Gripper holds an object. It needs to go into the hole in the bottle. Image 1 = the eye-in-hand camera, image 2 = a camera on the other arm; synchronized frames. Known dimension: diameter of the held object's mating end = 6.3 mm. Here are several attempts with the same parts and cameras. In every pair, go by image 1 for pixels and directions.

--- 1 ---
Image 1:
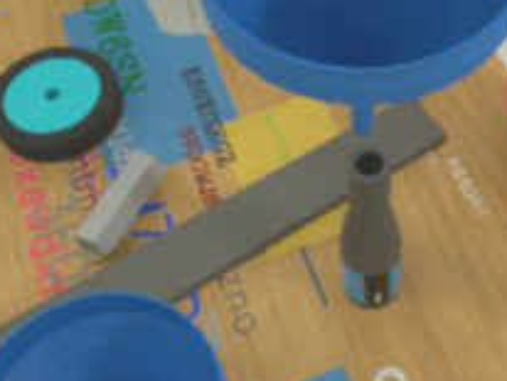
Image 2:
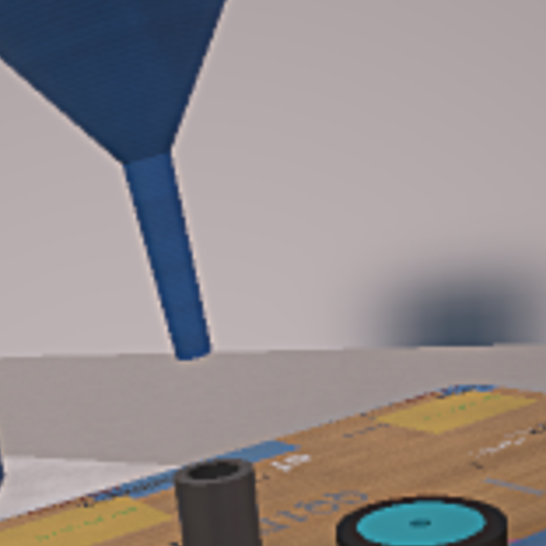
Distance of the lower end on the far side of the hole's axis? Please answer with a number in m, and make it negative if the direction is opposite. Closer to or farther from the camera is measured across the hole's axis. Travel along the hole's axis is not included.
-0.0005
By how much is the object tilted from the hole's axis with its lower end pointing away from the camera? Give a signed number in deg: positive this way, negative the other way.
6.9
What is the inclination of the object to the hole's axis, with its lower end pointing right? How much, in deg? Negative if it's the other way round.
-1.0
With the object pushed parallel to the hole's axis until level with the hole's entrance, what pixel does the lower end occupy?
[363, 164]
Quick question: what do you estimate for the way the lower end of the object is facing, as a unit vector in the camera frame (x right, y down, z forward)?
[0.00, 0.46, 0.89]
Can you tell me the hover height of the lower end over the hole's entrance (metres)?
0.0162 m

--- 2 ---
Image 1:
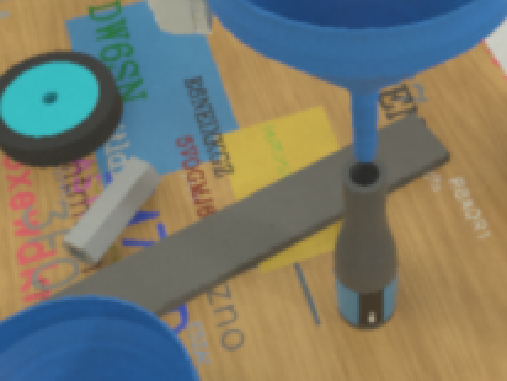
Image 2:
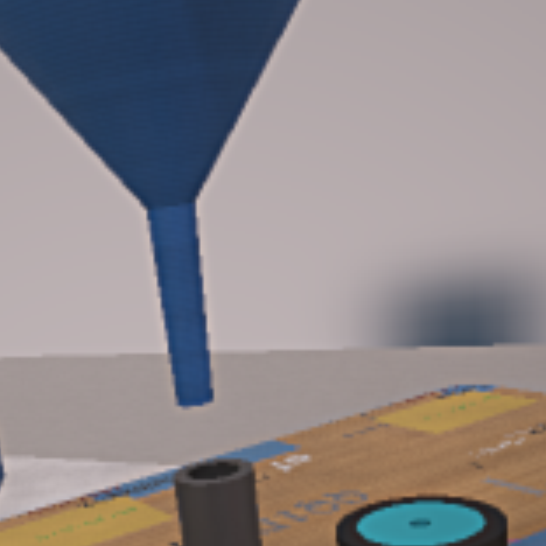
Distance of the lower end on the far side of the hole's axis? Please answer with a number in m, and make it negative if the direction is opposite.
-0.0014
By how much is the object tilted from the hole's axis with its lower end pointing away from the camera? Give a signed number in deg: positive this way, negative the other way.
0.0
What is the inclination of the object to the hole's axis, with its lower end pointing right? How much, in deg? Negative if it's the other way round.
0.0
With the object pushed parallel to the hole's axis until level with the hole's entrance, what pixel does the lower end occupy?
[365, 178]
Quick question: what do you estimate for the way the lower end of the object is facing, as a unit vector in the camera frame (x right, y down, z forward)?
[0.01, 0.59, 0.81]
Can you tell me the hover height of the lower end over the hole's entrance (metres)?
0.0102 m

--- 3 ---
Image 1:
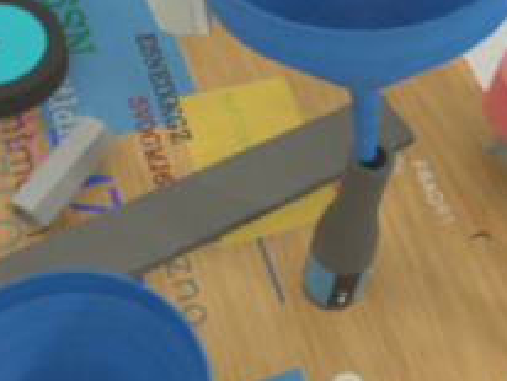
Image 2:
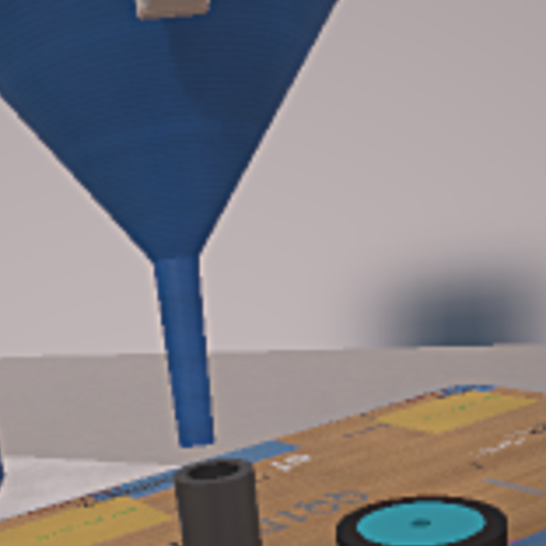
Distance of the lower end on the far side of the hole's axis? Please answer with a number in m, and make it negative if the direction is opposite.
-0.0021
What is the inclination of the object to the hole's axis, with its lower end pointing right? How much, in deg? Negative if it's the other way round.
10.3
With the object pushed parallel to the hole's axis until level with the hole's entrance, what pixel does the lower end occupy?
[362, 160]
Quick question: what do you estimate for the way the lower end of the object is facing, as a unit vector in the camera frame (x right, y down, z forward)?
[0.01, 0.59, 0.81]
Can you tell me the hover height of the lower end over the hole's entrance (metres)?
0.0034 m

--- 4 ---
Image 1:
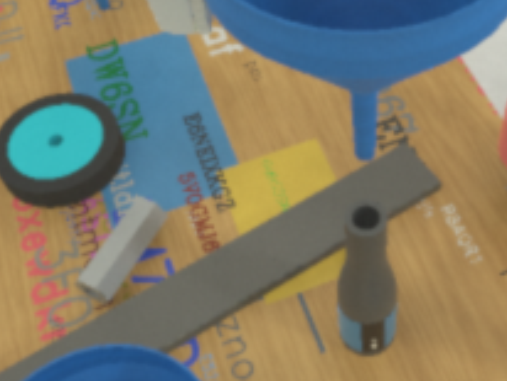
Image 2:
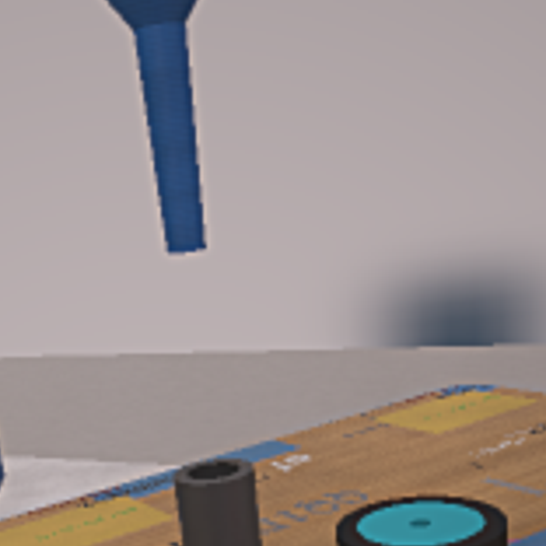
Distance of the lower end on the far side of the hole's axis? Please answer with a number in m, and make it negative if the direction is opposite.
0.0000
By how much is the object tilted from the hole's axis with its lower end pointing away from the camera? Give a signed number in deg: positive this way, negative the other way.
0.0
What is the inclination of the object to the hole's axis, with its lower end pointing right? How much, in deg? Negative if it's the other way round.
0.0
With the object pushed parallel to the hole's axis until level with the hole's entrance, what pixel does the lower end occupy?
[366, 217]
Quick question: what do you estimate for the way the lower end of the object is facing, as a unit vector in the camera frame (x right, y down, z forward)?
[0.01, 0.59, 0.81]
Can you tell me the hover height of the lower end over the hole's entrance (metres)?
0.0297 m
